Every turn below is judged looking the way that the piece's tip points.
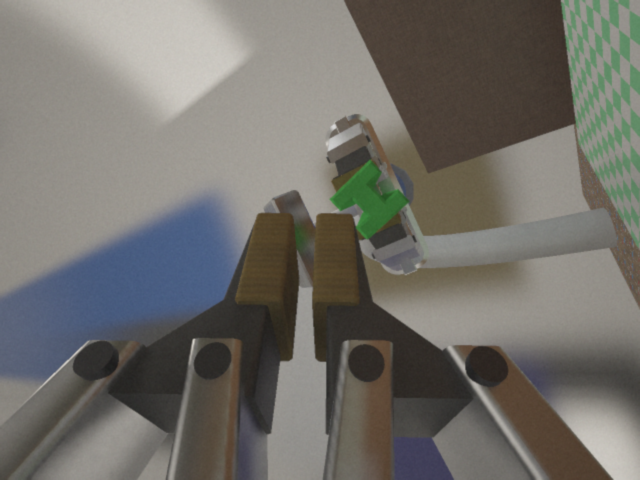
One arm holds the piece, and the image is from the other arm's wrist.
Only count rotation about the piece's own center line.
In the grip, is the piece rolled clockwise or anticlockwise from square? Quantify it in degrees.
clockwise, 18°
